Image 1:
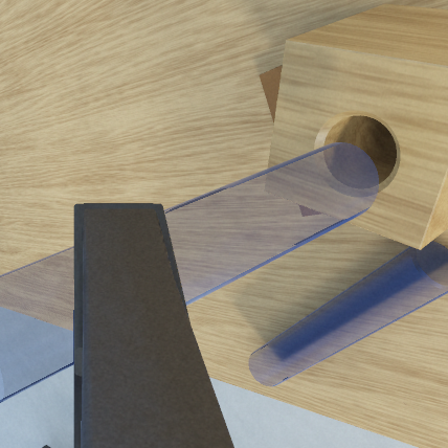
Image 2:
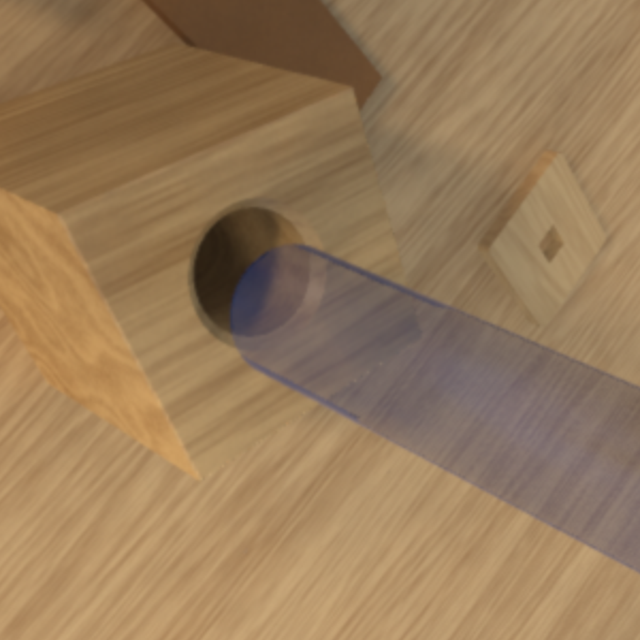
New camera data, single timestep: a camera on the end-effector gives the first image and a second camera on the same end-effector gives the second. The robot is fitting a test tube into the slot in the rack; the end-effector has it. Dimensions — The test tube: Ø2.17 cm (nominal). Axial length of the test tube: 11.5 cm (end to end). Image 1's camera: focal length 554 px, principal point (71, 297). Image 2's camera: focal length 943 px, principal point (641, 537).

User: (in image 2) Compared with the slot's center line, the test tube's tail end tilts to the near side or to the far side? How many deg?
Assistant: Far side, 4°
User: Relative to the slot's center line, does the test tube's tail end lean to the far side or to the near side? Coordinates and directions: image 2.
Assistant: Far side
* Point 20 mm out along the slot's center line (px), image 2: (334, 308)
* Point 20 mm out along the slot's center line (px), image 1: (314, 177)
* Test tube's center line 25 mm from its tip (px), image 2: (395, 362)
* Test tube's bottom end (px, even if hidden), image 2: (286, 310)
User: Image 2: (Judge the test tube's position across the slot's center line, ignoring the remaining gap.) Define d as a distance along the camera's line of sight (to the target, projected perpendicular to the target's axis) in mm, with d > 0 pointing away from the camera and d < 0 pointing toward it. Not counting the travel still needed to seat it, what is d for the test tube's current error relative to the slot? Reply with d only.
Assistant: -4
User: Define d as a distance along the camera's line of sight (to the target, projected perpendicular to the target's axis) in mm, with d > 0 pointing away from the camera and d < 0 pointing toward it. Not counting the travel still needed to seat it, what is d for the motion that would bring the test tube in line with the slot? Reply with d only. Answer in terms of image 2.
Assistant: 4
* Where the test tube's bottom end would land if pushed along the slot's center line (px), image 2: (232, 285)
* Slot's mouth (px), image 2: (261, 276)
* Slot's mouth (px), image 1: (354, 155)
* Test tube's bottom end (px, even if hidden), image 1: (342, 180)
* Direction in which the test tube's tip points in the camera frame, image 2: [-0.81, -0.41, 0.42]
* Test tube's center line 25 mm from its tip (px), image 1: (285, 206)
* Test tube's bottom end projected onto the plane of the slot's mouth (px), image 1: (371, 163)
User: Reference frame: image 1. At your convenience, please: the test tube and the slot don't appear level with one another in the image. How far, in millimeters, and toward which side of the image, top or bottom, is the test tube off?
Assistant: Toward the bottom, 5 mm
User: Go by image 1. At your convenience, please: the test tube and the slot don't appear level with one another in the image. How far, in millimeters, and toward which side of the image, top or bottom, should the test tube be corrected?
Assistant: Toward the top, 5 mm
